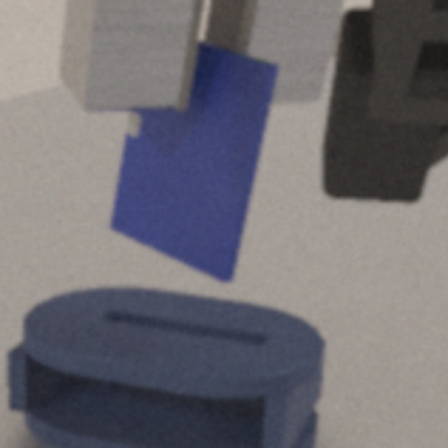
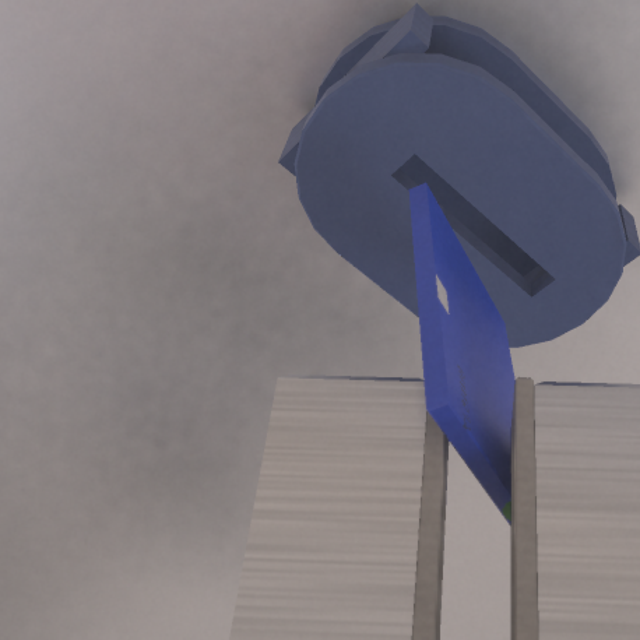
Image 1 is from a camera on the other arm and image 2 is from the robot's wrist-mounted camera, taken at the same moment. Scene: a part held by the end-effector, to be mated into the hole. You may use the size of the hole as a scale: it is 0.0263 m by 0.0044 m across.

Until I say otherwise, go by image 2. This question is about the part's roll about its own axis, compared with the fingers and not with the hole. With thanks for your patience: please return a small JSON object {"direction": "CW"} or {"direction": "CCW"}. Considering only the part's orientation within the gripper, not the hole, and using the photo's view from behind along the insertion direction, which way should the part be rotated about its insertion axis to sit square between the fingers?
{"direction": "CW"}

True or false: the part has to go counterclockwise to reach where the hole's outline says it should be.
True.

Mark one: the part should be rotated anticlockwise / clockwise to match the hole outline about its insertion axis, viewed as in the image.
anticlockwise

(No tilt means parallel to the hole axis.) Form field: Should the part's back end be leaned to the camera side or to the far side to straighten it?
The back end should be leaned 5° to the camera side.

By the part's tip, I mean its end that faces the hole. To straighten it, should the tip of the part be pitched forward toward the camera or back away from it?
The tip should be pitched back away from the camera.

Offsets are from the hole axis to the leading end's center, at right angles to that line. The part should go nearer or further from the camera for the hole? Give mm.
Further, 2.6 mm.

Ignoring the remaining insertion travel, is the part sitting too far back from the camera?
No.

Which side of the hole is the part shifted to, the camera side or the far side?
The camera side, 2.6 mm.

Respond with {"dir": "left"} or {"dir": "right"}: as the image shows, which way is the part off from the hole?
{"dir": "left"}

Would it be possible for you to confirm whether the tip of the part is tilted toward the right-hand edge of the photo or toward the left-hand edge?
It is tilted toward the left-hand edge.

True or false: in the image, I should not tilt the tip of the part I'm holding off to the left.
True

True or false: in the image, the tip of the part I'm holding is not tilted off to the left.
False
